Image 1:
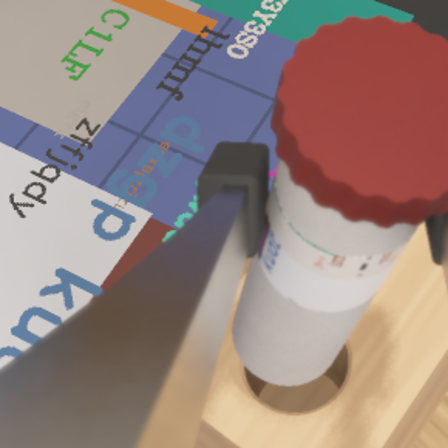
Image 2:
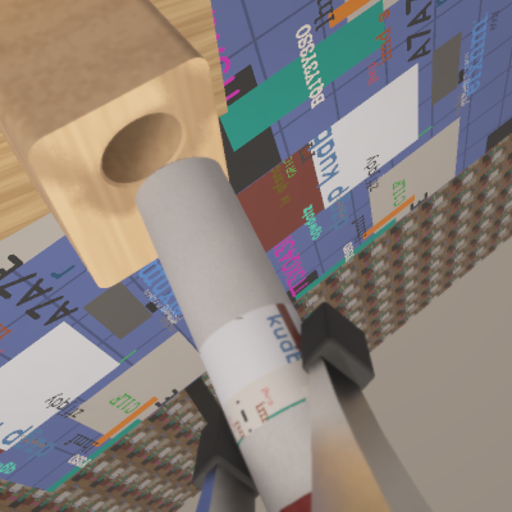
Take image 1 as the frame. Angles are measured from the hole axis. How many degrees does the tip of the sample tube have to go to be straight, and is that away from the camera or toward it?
4°, toward the camera
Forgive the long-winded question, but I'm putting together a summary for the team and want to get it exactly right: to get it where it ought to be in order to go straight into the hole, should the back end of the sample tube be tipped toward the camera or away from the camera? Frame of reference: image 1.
Away
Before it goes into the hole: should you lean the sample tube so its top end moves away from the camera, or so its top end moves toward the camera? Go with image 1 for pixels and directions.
away
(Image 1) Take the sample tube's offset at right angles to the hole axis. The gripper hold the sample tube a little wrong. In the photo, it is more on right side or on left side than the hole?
Left side
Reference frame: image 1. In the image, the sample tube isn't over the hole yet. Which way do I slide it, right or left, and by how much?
Right, 1.7 mm
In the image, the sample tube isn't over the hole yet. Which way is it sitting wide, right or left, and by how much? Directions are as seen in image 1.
Left, 1.7 mm
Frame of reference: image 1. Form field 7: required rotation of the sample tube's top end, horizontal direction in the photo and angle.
Left, 11°
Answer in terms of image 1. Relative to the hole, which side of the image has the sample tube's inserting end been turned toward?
Left
